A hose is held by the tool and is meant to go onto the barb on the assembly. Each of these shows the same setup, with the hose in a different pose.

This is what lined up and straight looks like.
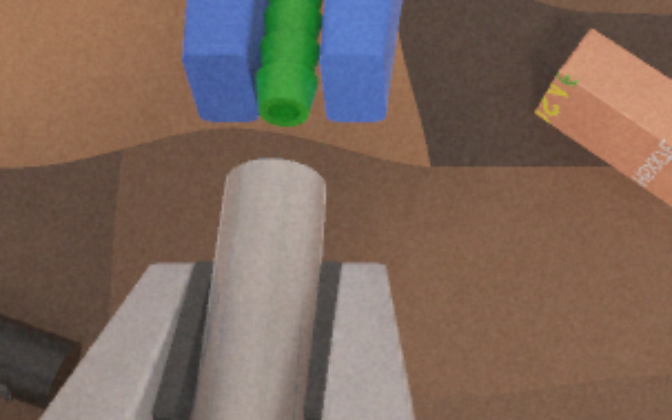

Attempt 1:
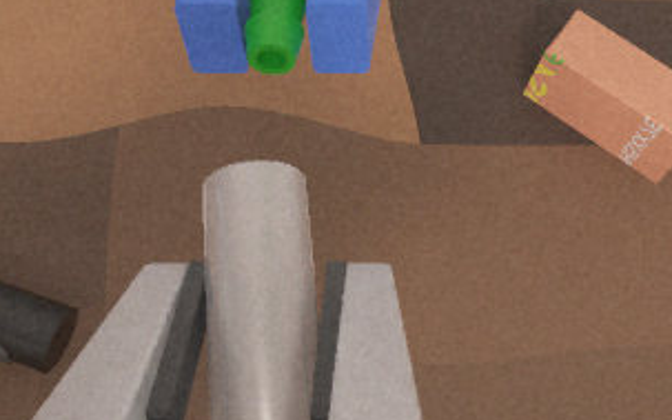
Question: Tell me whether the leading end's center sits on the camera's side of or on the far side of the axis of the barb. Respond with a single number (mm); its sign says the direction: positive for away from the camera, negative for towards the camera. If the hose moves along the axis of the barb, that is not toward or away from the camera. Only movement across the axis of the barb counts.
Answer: -1.3
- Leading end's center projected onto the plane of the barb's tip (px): [270, 54]

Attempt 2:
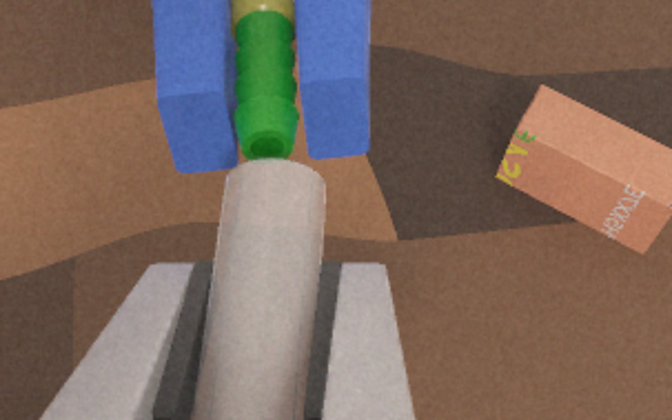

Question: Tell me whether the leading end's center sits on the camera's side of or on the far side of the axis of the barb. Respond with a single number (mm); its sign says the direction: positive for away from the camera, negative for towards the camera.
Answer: 1.1
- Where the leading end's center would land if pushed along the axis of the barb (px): [275, 153]

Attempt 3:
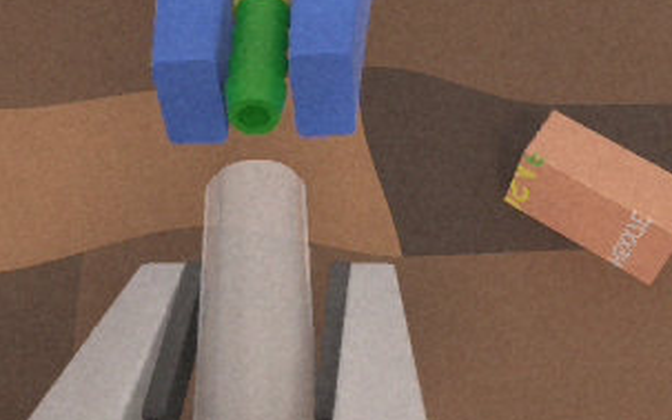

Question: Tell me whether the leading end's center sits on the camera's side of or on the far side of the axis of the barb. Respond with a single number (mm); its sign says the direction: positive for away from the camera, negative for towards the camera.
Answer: 4.0
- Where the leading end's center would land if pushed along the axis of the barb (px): [260, 137]

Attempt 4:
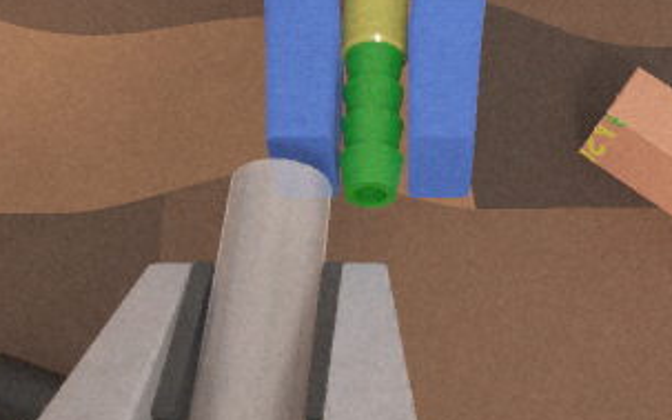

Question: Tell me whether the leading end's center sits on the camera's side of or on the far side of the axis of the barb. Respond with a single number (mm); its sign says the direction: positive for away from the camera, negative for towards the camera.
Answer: -2.3
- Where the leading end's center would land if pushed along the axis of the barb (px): [282, 181]

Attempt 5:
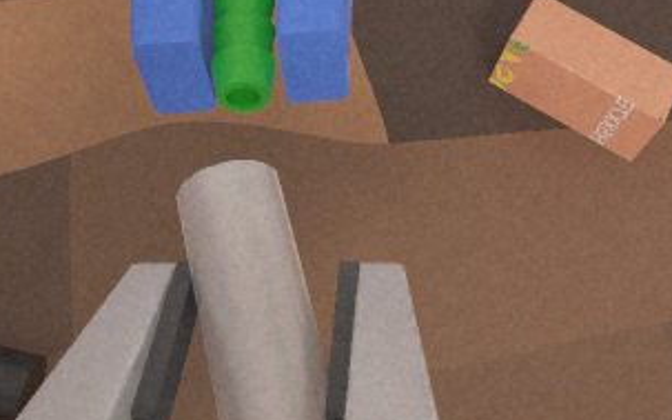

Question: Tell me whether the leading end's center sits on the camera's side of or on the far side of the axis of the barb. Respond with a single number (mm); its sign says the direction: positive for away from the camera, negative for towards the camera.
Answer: 4.5
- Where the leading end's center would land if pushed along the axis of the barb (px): [228, 116]

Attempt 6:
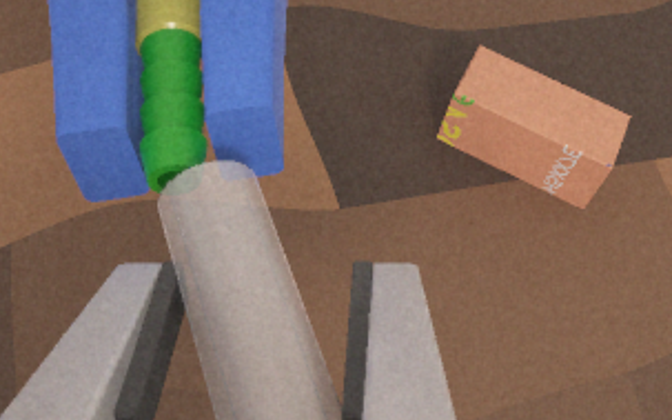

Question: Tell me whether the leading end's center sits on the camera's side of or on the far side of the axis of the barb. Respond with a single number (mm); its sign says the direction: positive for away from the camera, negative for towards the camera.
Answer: 0.8
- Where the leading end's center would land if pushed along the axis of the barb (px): [207, 181]

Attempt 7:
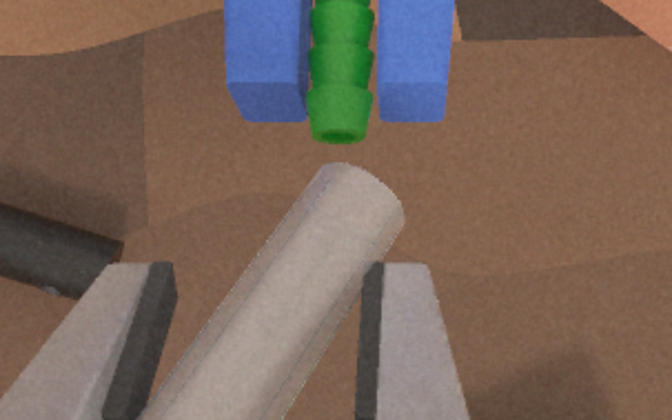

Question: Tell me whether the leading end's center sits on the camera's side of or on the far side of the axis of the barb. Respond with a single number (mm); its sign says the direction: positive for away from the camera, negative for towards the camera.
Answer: 4.5
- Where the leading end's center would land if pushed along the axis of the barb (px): [362, 147]
